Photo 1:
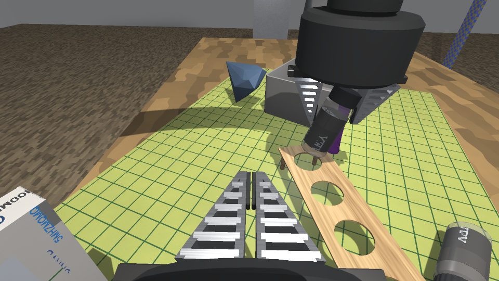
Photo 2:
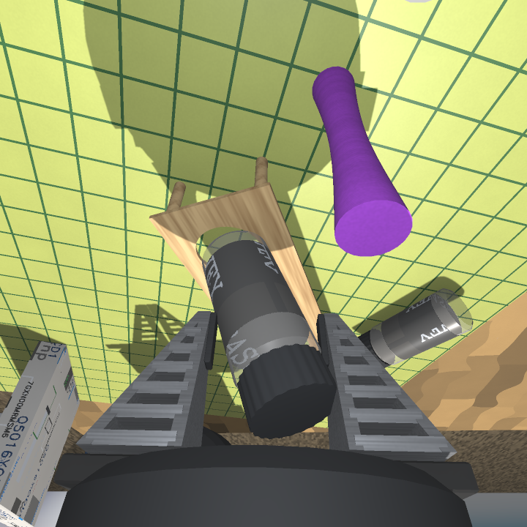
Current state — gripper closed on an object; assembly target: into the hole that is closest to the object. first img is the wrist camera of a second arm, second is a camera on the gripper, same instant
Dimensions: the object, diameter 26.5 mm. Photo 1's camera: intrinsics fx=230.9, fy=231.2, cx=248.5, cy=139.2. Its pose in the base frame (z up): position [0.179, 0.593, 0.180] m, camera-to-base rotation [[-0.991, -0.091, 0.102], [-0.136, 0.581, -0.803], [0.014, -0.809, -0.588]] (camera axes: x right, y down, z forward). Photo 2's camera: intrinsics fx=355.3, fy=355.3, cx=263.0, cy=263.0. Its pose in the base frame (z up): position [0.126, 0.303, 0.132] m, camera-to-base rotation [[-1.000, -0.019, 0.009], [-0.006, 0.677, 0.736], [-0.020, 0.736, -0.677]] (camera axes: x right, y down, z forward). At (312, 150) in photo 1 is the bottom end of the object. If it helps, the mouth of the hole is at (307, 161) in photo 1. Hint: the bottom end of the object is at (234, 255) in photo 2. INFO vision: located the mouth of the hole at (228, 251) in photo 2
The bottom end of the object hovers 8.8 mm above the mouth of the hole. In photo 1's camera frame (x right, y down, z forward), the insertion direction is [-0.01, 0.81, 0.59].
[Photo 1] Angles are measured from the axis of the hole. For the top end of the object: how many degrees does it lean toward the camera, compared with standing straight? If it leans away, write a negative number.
-11°
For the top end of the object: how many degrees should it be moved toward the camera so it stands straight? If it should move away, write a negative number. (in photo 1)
+11°
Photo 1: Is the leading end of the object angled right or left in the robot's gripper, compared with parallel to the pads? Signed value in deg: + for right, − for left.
-18
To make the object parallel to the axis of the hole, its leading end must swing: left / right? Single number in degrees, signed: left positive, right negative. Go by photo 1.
-16
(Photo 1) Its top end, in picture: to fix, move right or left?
left
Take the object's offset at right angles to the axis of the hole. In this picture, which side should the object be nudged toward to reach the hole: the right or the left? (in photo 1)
It should be nudged toward the left.
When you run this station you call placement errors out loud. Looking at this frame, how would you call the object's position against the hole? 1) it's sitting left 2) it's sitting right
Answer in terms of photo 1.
2
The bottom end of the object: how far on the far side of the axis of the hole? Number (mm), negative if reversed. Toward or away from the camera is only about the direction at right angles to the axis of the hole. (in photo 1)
7.2
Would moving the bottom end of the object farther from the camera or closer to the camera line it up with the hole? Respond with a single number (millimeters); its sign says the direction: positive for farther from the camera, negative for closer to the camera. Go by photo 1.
-7.2
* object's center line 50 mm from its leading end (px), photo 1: (338, 107)
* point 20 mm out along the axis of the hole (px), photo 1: (310, 145)
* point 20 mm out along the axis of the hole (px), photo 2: (224, 288)
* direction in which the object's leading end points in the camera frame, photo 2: [-0.29, -0.62, 0.73]
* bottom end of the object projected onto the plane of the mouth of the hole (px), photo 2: (236, 240)
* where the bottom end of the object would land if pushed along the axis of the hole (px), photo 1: (310, 157)
